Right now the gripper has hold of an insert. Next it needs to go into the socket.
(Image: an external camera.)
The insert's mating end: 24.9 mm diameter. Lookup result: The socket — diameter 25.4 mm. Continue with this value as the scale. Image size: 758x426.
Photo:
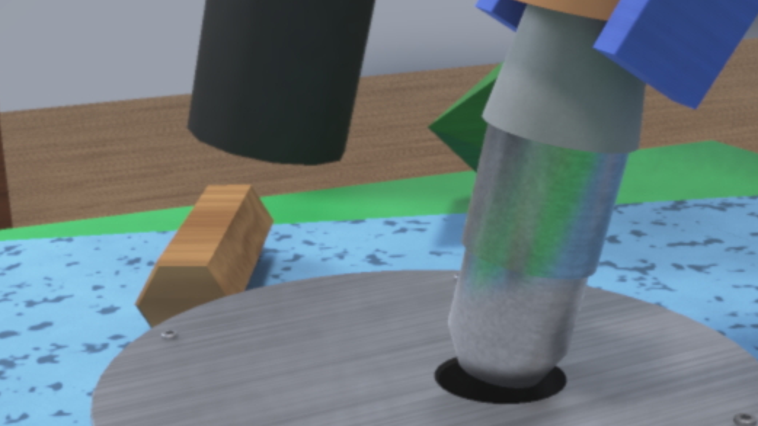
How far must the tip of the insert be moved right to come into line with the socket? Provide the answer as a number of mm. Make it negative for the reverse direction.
0.2
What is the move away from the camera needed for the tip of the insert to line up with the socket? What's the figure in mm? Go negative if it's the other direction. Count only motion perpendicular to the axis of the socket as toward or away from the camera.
0.1
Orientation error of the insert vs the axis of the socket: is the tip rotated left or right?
Left
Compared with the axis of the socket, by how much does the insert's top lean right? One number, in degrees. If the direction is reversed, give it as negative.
11
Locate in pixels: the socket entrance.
(499, 376)
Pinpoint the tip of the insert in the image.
(499, 368)
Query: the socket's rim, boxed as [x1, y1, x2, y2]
[438, 353, 562, 402]
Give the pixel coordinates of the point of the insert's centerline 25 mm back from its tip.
(527, 256)
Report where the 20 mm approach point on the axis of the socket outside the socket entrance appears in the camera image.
(502, 285)
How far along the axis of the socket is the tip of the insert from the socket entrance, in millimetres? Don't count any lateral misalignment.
1.8 mm
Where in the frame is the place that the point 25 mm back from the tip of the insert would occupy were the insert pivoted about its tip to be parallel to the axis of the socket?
(502, 254)
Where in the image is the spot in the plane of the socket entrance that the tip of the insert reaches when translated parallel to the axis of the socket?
(499, 376)
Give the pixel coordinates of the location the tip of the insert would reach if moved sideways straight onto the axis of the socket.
(500, 368)
